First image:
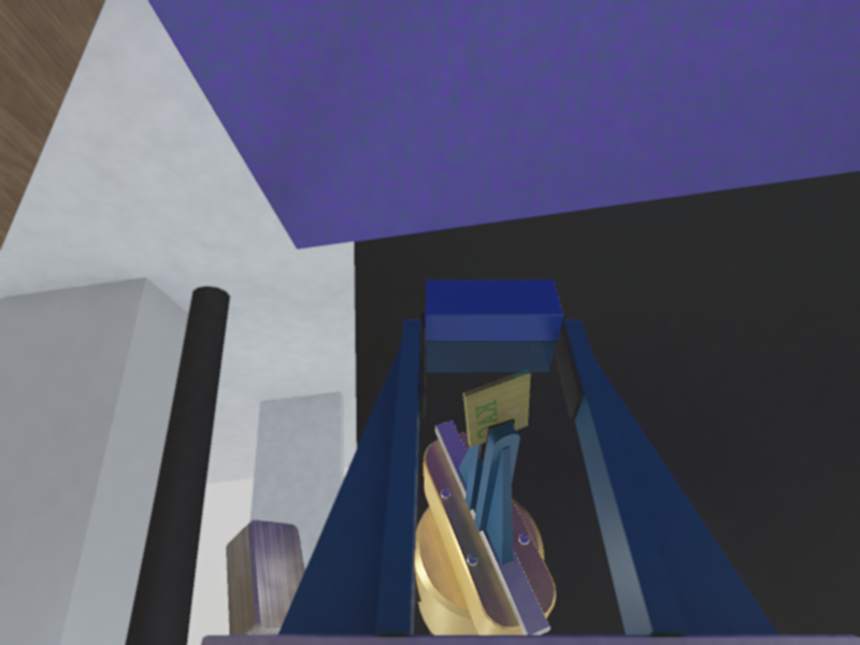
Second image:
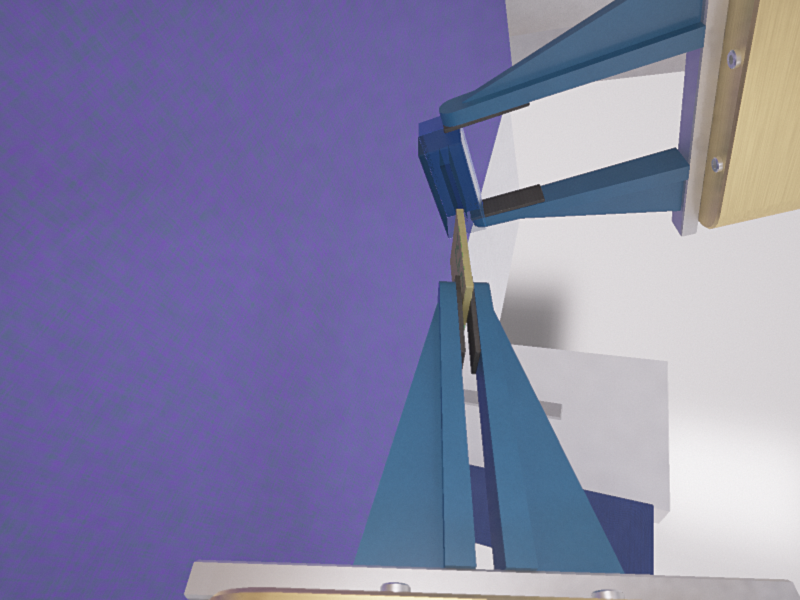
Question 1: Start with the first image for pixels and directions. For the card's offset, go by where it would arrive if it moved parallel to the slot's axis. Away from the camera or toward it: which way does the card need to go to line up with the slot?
toward
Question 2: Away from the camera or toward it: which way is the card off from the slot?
away
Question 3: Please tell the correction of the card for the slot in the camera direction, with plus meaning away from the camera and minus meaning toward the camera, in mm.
-2.6 mm
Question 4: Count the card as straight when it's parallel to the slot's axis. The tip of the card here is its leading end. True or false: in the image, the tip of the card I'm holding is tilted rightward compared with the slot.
False
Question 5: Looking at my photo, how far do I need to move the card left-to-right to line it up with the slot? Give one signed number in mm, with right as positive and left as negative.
-4.8 mm
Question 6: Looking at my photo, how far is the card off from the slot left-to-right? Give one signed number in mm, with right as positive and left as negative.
+4.8 mm
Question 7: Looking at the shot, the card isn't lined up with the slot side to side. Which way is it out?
Right
